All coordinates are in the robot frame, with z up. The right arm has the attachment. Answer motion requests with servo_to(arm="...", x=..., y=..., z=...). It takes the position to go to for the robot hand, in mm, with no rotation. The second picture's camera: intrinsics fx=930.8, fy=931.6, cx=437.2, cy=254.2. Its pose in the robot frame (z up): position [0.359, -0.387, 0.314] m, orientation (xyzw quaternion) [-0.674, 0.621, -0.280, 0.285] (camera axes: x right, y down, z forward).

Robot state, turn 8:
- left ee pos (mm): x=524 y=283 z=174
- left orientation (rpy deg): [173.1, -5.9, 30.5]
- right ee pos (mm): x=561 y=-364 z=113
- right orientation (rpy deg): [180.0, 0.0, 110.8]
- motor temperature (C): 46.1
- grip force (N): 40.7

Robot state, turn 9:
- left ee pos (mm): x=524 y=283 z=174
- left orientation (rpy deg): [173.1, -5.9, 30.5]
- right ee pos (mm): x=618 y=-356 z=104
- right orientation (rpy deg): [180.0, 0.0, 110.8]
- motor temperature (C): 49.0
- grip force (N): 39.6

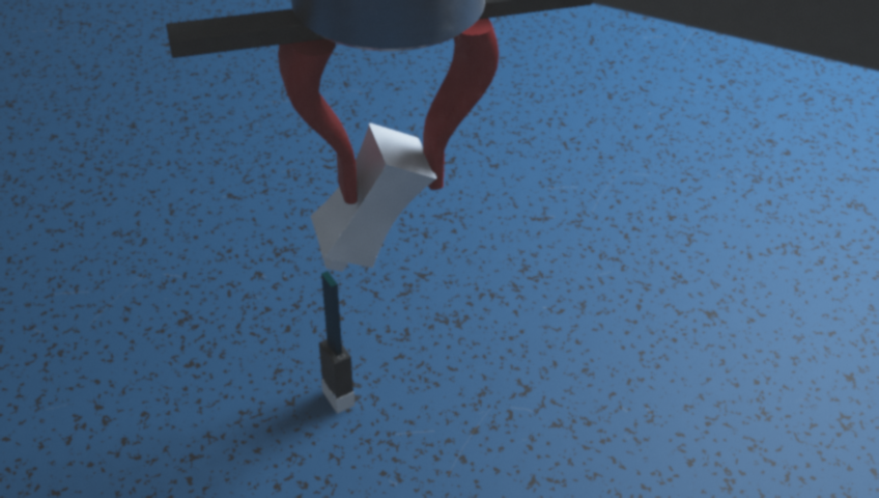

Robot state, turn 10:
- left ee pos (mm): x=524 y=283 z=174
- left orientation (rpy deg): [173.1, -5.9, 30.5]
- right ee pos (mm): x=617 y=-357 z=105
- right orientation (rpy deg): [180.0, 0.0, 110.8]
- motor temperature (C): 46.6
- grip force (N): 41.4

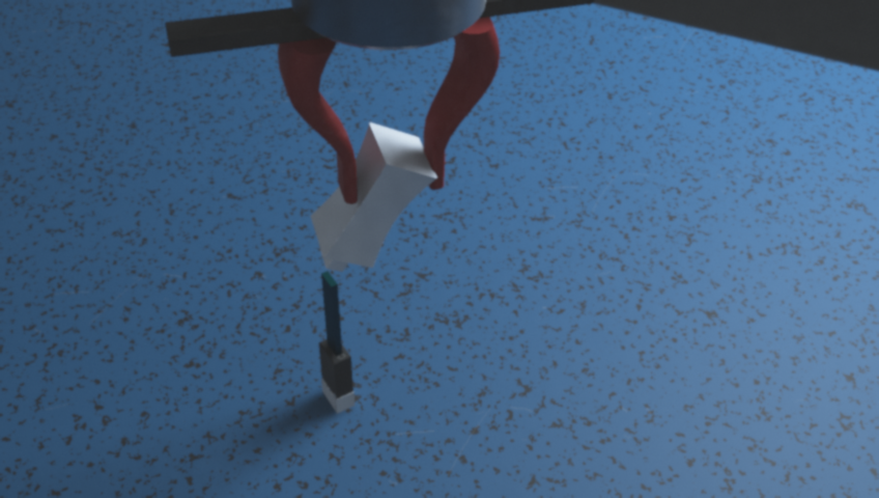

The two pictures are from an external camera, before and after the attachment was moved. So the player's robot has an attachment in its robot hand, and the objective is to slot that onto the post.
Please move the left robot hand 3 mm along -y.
servo_to(arm="left", x=524, y=280, z=174)

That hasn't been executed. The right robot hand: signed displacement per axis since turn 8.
x=56 y=7 z=-8
